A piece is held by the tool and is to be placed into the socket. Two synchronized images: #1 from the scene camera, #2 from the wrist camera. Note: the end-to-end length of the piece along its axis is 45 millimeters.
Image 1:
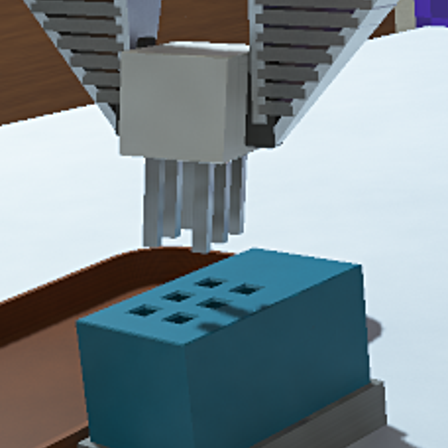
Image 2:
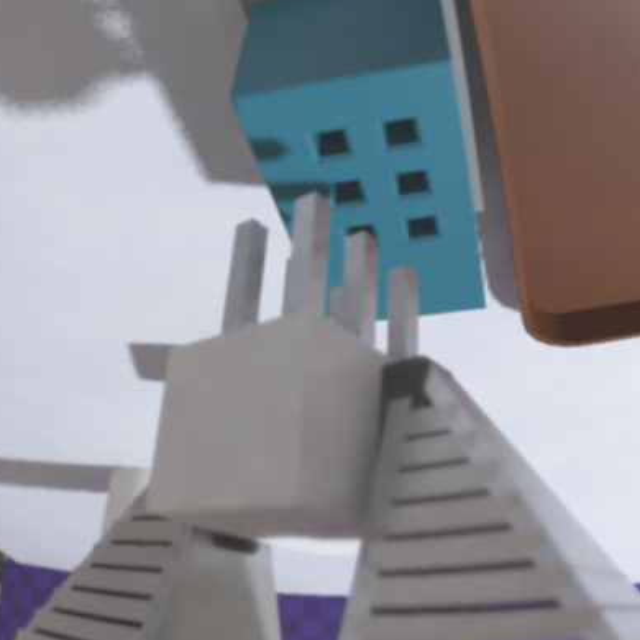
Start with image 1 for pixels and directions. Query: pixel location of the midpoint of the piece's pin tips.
[194, 239]

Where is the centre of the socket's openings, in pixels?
[196, 299]

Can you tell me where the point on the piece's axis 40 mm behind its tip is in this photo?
[200, 70]

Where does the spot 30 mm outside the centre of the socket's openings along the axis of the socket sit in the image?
[183, 181]

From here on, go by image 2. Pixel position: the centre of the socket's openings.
[378, 190]

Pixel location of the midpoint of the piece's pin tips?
[330, 250]

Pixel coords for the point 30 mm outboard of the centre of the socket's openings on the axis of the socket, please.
[379, 328]

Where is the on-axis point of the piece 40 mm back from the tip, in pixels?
[314, 501]

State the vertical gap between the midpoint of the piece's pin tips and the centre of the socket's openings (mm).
17.7 mm

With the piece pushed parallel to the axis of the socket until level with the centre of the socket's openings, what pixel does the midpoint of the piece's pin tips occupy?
[334, 174]

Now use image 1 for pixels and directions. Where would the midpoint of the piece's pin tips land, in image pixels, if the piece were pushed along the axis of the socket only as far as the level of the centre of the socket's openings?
[201, 310]

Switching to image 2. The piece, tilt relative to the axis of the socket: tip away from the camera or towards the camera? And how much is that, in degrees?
towards, 9 degrees

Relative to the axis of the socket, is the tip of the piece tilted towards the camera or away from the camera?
towards

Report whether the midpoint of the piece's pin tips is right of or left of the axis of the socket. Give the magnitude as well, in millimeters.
left, 7.8 mm

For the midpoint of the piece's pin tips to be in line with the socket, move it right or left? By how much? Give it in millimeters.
right, 7.8 mm

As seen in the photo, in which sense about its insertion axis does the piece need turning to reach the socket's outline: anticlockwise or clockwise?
clockwise

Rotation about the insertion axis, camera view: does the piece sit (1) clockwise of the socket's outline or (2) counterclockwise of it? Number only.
2

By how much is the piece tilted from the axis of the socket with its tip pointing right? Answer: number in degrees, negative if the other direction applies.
1

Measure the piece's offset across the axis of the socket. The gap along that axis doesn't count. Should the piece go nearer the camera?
No

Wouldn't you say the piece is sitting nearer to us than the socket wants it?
Yes

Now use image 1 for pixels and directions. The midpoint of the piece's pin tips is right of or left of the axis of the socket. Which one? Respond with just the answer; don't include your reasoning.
right
